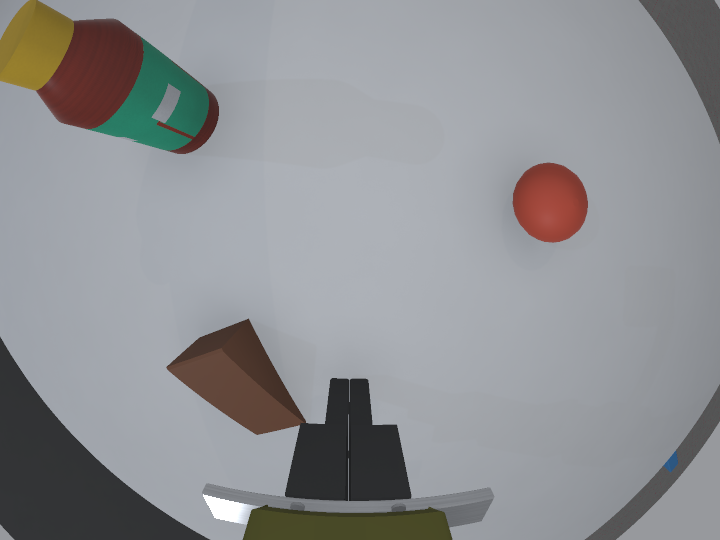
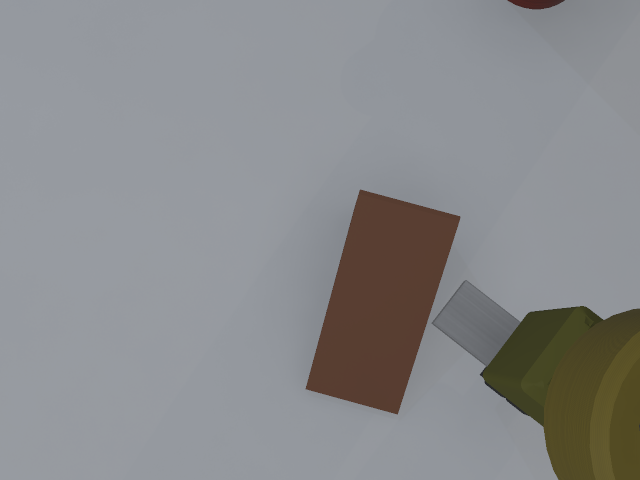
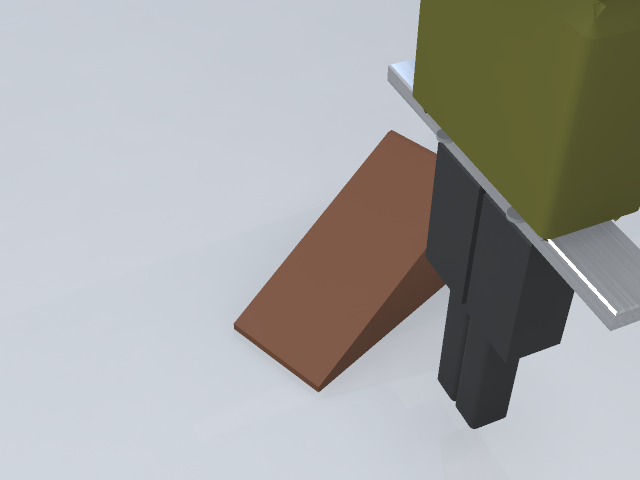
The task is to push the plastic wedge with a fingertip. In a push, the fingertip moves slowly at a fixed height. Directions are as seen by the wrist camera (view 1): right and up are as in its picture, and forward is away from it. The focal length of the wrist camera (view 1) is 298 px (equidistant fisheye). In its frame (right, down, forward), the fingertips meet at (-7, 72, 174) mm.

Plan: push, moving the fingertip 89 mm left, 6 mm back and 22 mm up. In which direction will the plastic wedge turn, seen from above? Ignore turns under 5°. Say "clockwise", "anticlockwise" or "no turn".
anticlockwise

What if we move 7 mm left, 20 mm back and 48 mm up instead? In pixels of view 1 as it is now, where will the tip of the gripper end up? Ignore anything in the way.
(333, 314)

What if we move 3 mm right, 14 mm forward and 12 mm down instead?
(354, 395)

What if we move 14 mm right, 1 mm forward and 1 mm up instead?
(371, 383)

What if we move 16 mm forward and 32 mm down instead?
(350, 419)
